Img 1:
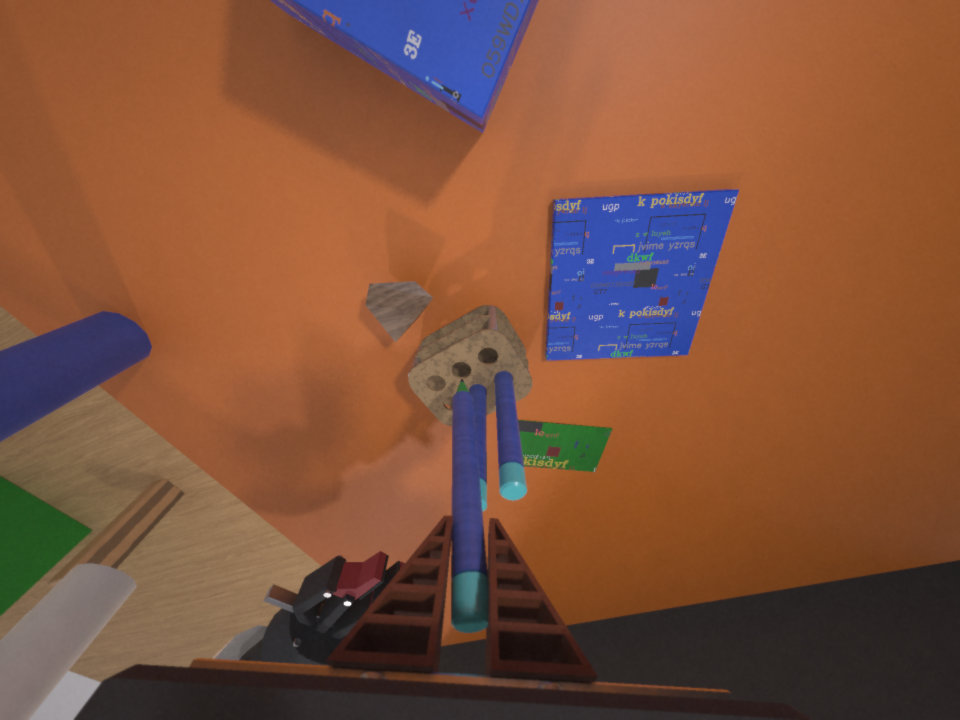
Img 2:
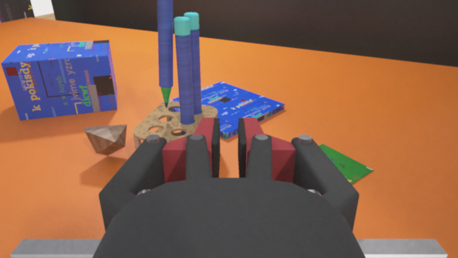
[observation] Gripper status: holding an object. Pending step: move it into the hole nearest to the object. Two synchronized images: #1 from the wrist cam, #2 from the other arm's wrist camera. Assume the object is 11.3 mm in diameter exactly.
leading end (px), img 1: (462, 379)
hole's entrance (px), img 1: (461, 370)
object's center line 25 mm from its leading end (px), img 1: (463, 406)
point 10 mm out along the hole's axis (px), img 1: (460, 379)
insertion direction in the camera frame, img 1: [0.01, -0.51, 0.86]
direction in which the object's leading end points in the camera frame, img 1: [-0.07, -0.51, 0.86]
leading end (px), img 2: (166, 107)
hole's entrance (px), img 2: (166, 118)
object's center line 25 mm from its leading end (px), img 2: (166, 78)
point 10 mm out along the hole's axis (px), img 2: (165, 107)
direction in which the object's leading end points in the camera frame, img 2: [-0.07, 0.90, 0.44]
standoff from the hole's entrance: 9.9 mm
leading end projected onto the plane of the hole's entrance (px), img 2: (167, 118)
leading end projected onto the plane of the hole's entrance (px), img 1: (463, 370)

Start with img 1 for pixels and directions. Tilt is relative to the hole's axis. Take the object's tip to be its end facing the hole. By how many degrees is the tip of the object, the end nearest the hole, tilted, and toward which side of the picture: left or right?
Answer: 5° to the left

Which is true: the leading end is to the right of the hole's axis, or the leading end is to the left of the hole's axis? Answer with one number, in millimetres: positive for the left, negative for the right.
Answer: -1.0

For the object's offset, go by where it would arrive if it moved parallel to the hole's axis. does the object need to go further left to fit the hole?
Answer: yes
